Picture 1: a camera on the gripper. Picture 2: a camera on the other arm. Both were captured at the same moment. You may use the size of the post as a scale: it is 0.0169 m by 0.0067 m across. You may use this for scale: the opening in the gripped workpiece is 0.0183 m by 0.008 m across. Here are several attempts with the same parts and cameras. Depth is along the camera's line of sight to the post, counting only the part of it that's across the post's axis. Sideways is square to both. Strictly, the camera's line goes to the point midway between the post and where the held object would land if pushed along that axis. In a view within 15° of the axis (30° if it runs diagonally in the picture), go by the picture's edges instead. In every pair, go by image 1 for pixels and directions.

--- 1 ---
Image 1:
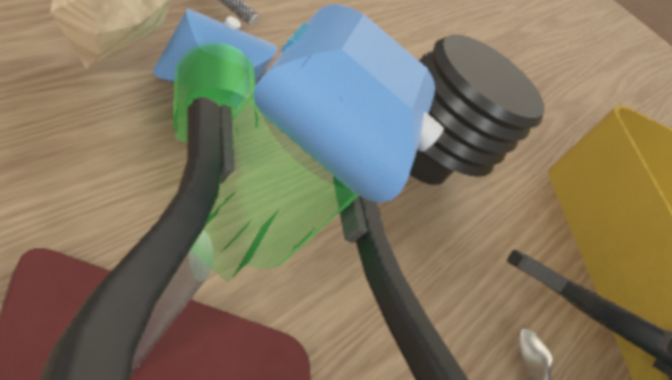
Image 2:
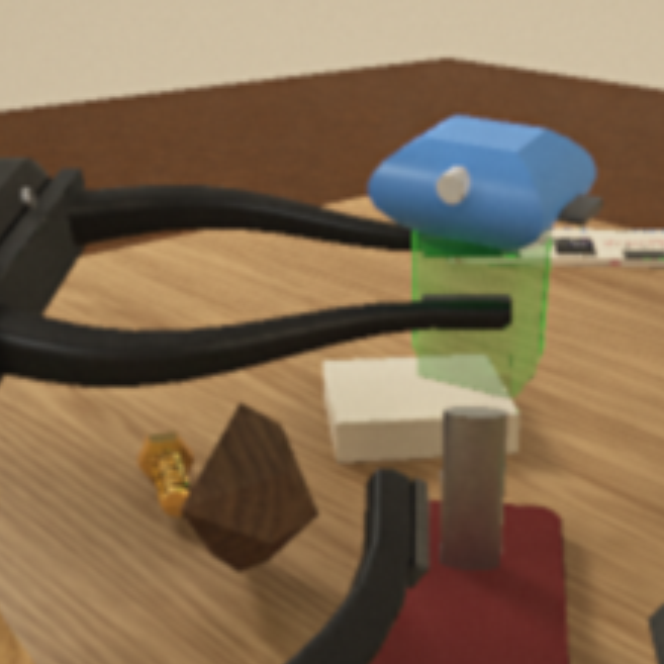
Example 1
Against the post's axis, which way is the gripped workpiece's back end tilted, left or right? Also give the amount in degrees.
right, 6.0°
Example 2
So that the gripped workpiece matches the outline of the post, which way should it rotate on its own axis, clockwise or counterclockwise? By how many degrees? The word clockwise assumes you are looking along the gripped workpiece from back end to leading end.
counterclockwise, 21.7°
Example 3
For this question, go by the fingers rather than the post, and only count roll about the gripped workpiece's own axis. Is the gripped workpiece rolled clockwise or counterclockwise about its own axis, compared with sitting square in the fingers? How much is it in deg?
clockwise, 26.0°
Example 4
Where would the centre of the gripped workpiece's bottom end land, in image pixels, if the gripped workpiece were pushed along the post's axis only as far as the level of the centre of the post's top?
(201, 255)

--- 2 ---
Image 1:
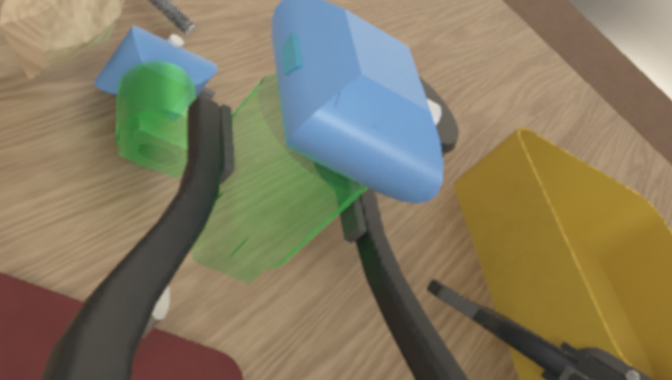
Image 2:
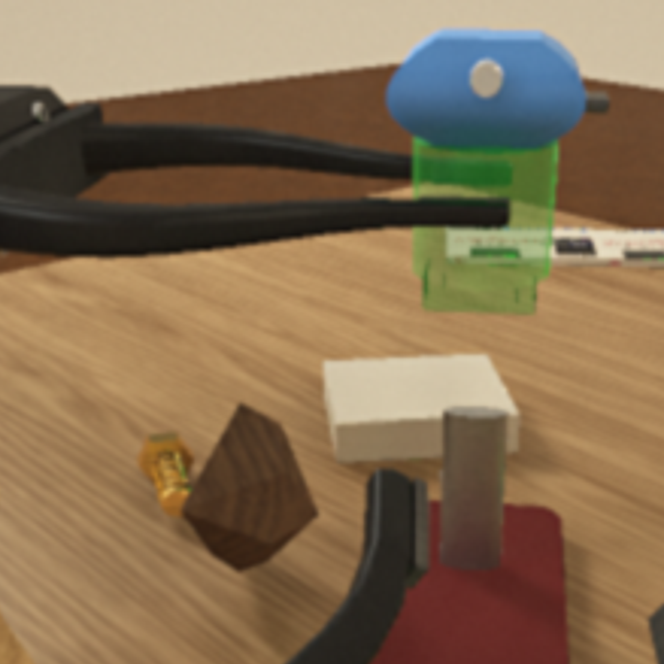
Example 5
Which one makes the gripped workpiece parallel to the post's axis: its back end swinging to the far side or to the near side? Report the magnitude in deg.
0.0°
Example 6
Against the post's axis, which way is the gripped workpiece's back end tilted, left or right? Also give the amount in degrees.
0.0°
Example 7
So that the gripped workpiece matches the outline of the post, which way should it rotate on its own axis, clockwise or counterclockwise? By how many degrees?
0.0°
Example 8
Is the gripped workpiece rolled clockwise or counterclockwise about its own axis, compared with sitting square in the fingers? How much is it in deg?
0.0°
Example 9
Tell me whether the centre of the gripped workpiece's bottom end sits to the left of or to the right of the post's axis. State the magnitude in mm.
0.0 mm
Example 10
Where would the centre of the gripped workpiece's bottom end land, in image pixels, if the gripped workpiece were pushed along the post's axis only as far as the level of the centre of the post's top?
(158, 292)
